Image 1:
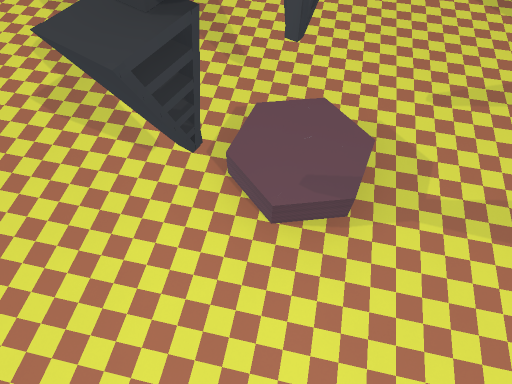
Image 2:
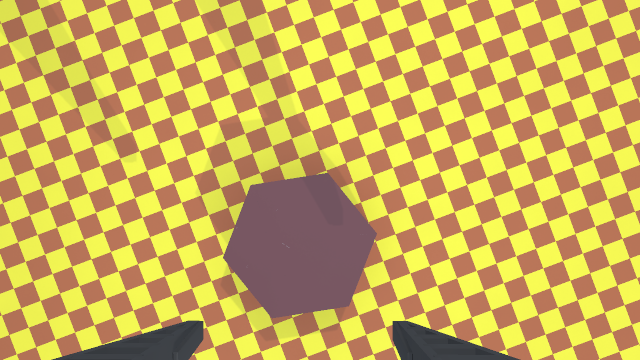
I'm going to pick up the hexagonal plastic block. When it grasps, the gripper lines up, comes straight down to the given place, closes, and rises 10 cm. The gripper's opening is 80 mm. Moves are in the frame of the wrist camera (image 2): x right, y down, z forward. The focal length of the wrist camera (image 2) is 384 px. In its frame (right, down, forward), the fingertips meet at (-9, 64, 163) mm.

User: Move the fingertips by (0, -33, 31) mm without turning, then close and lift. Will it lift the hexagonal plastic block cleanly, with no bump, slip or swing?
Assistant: Yes

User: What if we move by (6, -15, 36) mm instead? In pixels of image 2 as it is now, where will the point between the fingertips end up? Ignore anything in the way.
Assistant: (313, 274)
